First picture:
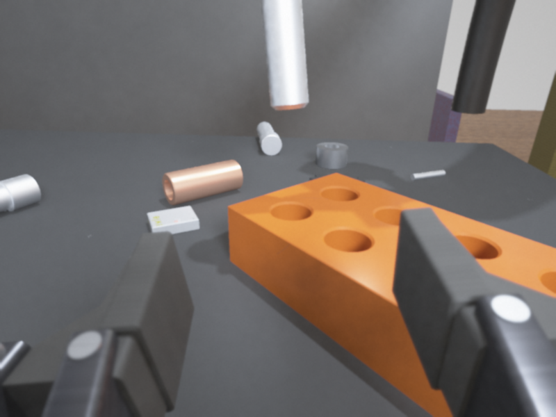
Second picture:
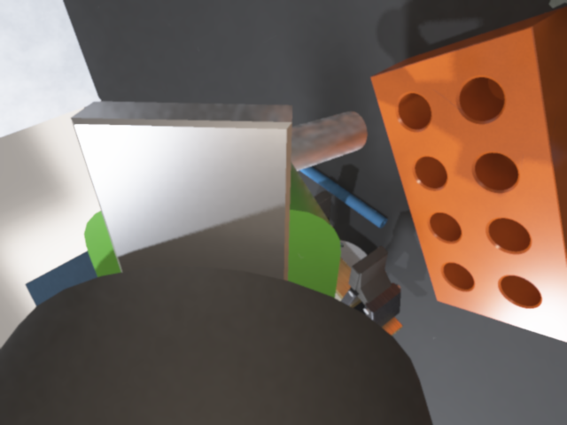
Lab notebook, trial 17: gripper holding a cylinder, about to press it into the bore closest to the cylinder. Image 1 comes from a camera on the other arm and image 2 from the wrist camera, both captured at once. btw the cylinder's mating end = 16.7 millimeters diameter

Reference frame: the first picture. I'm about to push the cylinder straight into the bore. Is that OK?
No. Tilt the cylinder's tail end 6 degrees right and 8 degrees towards the camera, pivoting on its tip. Shift the cylinder 1.8 mm right and 9.8 mm towards the camera. Then slide it straight in.
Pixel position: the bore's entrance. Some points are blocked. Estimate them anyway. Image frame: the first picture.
[291, 210]
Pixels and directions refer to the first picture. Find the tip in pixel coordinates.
[290, 108]
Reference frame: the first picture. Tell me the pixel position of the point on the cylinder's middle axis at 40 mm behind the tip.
[281, 8]
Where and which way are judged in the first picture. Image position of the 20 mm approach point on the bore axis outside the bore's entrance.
[292, 169]
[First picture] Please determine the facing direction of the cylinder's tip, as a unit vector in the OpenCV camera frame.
[0.10, 0.95, 0.28]
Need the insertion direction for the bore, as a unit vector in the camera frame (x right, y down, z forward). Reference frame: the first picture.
[-0.01, 0.91, 0.41]
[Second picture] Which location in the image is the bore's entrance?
[412, 112]
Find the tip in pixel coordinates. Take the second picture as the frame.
[355, 130]
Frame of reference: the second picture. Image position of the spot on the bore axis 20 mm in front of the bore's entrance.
[388, 127]
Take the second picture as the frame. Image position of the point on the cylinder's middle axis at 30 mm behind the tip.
[301, 146]
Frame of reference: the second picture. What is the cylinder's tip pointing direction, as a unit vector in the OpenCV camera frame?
[0.81, -0.33, 0.49]
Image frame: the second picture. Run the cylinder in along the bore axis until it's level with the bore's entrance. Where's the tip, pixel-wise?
[417, 94]
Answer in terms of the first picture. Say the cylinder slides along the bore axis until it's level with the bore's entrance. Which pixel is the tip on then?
[287, 201]
